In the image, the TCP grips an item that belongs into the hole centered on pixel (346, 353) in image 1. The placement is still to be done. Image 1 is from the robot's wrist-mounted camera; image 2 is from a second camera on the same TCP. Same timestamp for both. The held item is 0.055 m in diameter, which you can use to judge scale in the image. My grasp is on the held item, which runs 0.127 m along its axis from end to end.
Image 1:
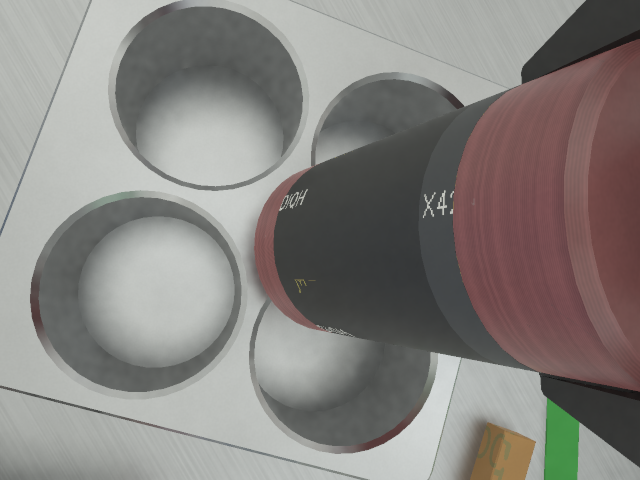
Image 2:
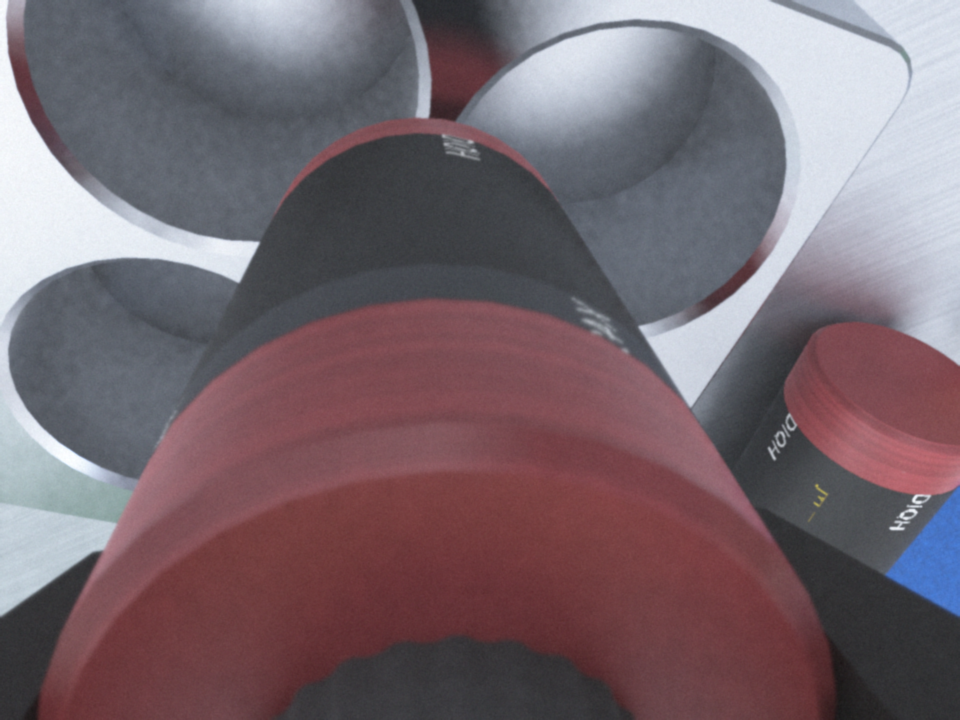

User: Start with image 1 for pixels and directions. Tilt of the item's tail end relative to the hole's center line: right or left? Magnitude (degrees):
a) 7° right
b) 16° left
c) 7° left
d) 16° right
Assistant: d
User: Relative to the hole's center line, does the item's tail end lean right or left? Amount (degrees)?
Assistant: 16° right
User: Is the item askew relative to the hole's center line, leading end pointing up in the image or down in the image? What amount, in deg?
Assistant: 1° up
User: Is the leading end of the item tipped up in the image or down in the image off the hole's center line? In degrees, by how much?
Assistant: 1° up
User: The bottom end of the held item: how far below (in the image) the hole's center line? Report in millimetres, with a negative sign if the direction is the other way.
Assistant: -36.4
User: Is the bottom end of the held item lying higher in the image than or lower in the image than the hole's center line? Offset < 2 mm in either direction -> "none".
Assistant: Higher
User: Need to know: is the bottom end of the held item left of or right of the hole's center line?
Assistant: Left
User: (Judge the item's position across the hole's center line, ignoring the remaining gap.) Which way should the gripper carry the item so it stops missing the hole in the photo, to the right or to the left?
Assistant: It should carry it to the right.
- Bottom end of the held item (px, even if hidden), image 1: [328, 248]
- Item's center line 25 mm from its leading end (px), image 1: [369, 244]
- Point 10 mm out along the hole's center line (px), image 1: [354, 357]
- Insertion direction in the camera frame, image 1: [-0.20, 0.08, 0.98]
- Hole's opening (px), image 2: [615, 203]
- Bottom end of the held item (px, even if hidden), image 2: [421, 269]
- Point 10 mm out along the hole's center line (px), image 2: [624, 231]
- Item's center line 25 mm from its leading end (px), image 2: [423, 318]
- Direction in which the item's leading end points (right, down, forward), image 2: [-0.07, -0.40, 0.91]
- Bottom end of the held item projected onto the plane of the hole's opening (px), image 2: [420, 239]
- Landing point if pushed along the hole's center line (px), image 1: [322, 250]
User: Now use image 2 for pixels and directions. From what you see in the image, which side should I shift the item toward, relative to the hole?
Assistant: The right
